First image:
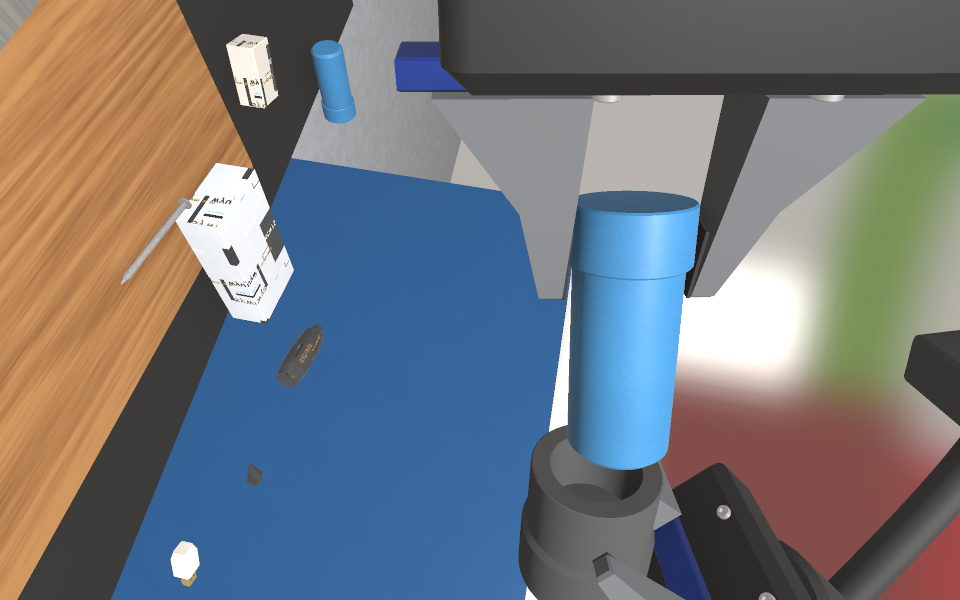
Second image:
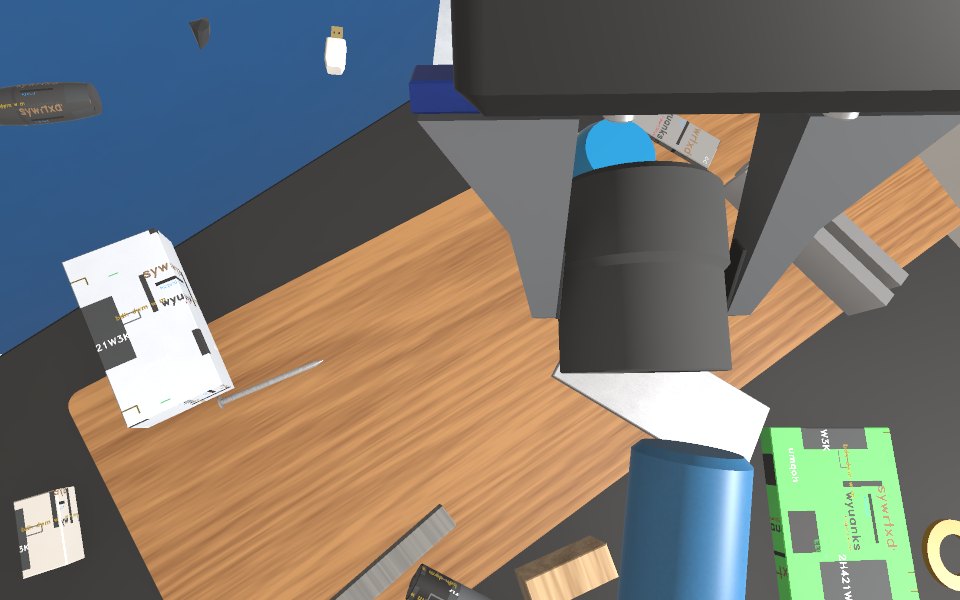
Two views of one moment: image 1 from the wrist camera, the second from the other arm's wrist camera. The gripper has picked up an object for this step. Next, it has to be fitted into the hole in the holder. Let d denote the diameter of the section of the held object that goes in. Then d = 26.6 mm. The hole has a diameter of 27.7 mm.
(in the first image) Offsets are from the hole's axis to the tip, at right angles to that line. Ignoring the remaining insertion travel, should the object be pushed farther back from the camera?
Yes.
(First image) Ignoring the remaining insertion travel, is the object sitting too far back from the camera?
No.
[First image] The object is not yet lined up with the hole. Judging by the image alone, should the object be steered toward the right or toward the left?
Toward the left
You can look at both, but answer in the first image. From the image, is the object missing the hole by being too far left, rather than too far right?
No
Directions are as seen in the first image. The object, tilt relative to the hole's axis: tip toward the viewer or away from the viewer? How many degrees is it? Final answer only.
toward, 7 degrees
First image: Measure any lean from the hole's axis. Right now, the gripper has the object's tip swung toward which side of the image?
Right
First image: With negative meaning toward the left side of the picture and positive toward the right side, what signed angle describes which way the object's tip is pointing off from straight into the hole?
+5°
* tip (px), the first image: (616, 443)
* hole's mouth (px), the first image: (596, 465)
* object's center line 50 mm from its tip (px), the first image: (627, 267)
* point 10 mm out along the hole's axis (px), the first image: (600, 440)
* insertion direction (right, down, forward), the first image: [-0.02, 0.89, 0.46]
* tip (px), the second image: (690, 448)
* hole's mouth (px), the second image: (642, 372)
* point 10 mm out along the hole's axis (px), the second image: (645, 414)
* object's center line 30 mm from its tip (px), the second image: (679, 583)
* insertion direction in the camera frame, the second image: [-0.01, -0.99, 0.16]
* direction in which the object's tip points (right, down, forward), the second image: [0.12, -0.99, 0.11]
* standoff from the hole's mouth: 17.6 mm
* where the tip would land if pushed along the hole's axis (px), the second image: (685, 371)
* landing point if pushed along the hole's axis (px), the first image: (608, 490)
